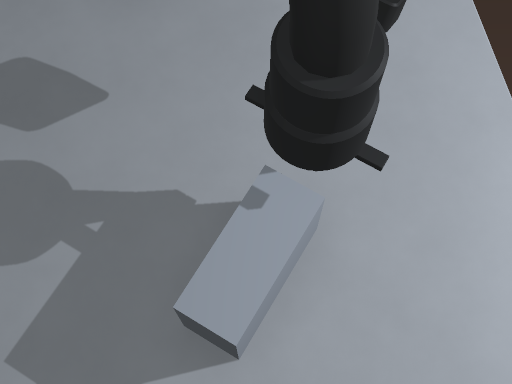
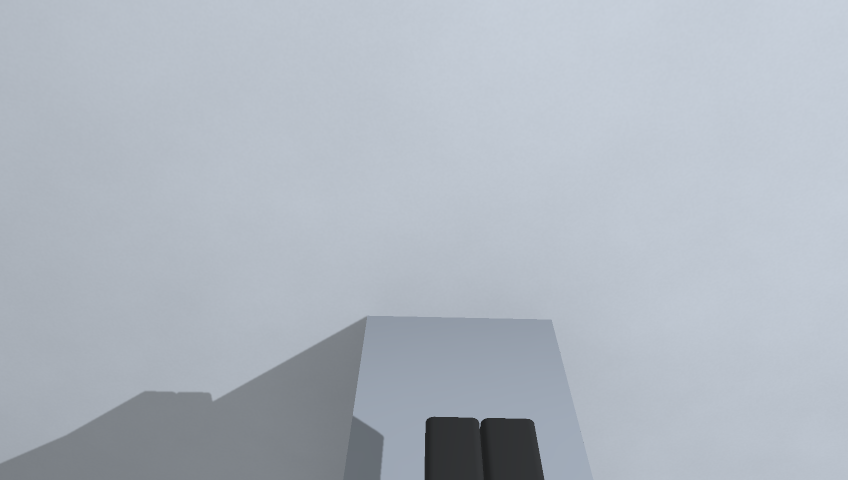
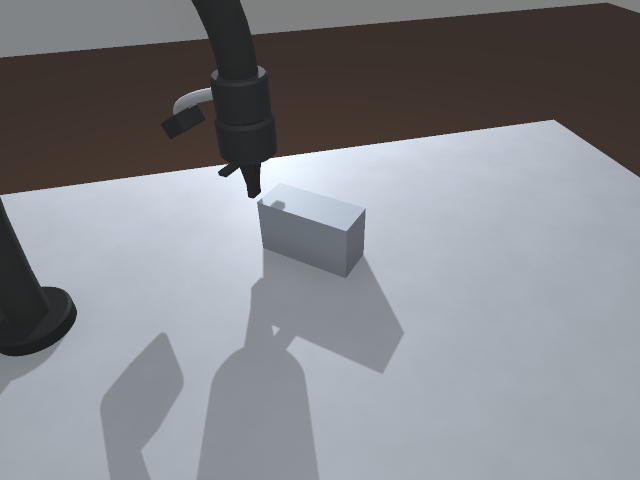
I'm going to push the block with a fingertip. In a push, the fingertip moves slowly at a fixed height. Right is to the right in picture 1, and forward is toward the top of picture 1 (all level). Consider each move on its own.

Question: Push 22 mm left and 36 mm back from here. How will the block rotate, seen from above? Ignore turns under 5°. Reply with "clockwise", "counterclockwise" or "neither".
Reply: neither

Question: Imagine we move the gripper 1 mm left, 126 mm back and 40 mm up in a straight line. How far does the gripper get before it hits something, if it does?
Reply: About 24 mm

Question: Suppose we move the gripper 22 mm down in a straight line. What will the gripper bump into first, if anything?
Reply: Nothing
